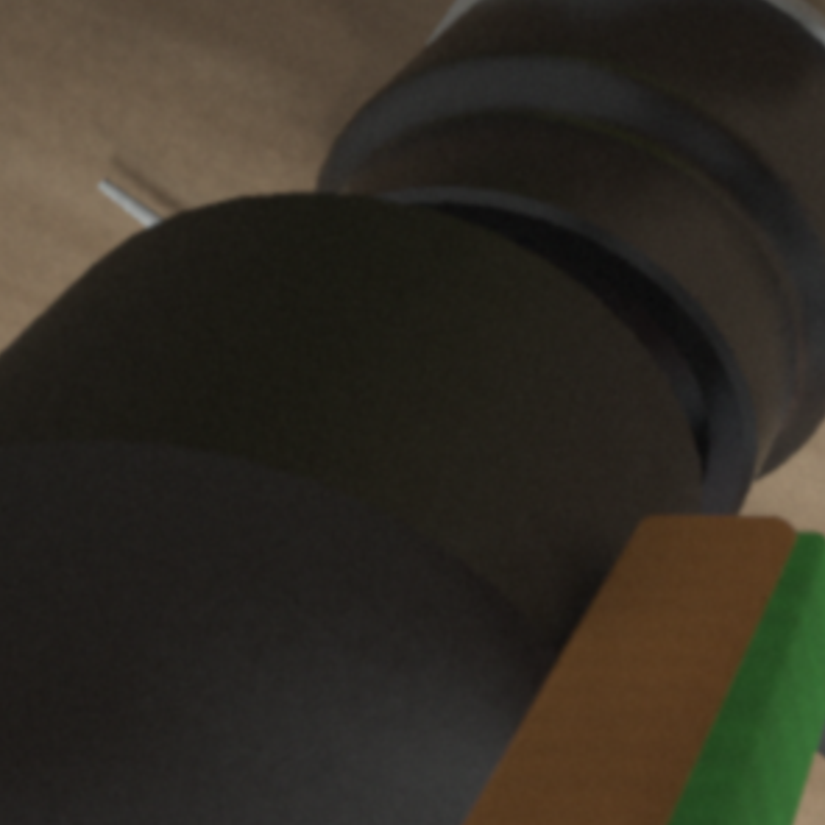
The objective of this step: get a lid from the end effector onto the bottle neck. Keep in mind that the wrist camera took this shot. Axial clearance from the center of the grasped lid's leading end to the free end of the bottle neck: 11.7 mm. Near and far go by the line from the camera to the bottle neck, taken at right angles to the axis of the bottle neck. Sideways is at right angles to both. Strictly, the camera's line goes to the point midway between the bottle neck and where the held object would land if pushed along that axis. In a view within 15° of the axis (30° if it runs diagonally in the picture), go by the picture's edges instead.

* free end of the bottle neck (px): (503,413)
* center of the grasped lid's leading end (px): (381,470)
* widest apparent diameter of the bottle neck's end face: 510 px
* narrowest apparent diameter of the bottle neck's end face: 367 px
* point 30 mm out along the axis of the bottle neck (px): (310,691)
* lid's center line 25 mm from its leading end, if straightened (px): (183,730)
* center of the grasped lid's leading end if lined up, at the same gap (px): (437,508)

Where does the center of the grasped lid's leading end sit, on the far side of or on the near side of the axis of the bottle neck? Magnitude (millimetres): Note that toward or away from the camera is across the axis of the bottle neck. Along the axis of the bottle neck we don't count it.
0 mm

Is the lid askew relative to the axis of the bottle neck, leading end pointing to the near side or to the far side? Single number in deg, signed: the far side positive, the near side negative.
+5

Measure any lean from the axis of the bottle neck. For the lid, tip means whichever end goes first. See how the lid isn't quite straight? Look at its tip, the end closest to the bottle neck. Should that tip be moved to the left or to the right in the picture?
Right
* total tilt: 6 degrees
